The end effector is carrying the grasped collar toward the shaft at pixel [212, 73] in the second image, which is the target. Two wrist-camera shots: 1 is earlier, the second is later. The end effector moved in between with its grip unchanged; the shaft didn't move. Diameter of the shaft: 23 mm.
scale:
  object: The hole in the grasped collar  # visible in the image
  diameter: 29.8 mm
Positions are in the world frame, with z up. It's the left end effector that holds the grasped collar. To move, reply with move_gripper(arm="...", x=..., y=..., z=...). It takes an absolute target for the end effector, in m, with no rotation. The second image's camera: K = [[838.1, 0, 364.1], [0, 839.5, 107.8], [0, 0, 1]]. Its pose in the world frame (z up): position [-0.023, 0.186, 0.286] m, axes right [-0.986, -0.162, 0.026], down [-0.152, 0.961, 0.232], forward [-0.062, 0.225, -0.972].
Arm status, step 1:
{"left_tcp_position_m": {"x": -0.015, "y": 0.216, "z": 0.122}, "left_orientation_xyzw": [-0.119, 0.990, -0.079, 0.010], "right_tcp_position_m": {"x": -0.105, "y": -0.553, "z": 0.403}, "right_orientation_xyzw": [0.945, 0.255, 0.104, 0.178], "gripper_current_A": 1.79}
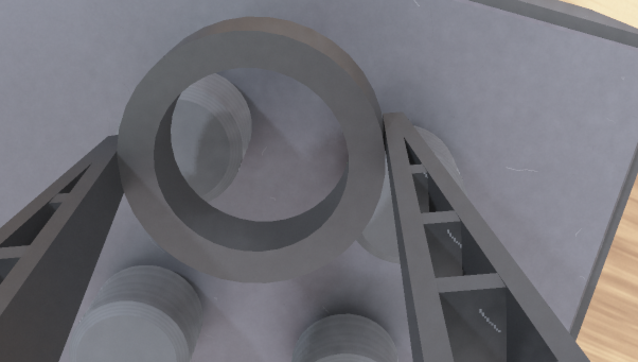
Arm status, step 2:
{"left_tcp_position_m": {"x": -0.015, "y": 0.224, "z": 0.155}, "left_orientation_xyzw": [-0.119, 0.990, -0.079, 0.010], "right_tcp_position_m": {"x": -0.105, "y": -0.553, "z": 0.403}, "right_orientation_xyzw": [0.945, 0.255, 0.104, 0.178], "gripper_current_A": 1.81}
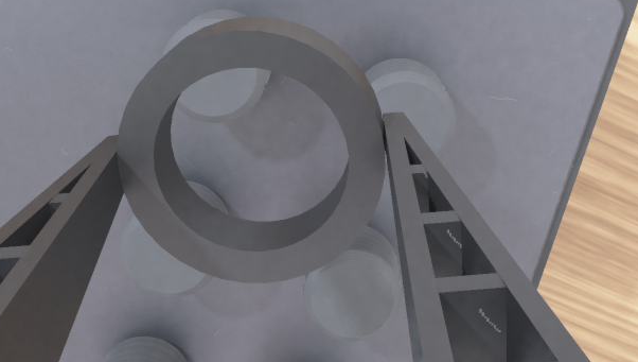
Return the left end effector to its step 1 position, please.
move_gripper(arm="left", x=-0.015, y=0.216, z=0.122)
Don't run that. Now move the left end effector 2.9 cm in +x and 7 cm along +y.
move_gripper(arm="left", x=0.014, y=0.294, z=0.155)
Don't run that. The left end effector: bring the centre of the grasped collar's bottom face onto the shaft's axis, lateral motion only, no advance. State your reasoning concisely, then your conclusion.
Now at {"x": -0.015, "y": 0.224, "z": 0.155}
Move by {"x": 0.015, "y": 0.000, "z": 0.000}
x: -0.015 + 0.015 = 0.000
y: 0.224 + 0.000 = 0.224
z: 0.155 + 0.000 = 0.155
Answer: move_gripper(arm="left", x=0.000, y=0.224, z=0.155)
